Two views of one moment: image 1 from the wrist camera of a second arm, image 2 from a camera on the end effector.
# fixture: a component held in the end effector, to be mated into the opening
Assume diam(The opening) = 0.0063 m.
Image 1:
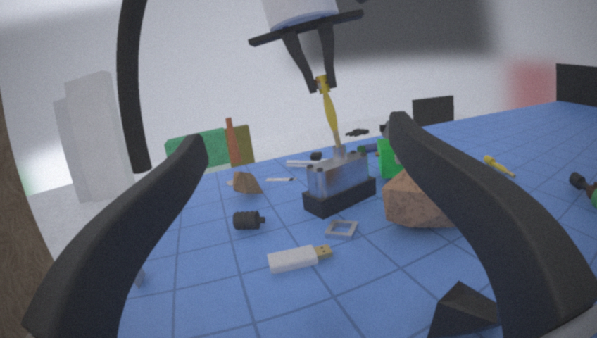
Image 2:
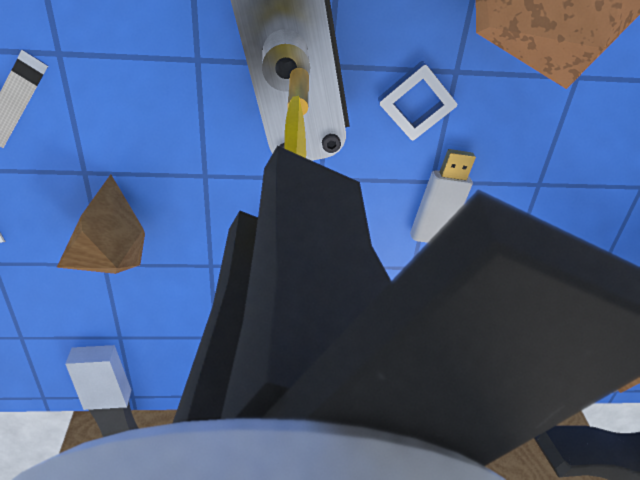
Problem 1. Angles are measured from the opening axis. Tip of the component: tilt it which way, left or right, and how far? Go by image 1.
8° to the left
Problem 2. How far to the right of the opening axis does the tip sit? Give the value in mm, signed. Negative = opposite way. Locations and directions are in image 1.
0.0
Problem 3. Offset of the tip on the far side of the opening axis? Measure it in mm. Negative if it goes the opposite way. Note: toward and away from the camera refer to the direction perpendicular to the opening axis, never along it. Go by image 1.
-4.3
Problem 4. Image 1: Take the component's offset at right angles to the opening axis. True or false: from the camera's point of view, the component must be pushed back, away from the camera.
True
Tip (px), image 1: [339, 146]
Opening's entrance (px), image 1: [338, 146]
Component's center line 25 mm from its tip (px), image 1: [332, 121]
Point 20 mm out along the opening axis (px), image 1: [337, 126]
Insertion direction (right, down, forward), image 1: [0.13, 0.94, 0.31]
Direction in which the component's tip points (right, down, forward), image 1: [0.27, 0.92, 0.29]
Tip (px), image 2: [299, 76]
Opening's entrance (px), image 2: [286, 68]
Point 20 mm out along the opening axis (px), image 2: [287, 95]
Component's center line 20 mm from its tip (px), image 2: [297, 112]
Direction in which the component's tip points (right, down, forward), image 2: [0.00, -0.69, 0.72]
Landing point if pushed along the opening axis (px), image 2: [299, 75]
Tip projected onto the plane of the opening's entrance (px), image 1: [339, 147]
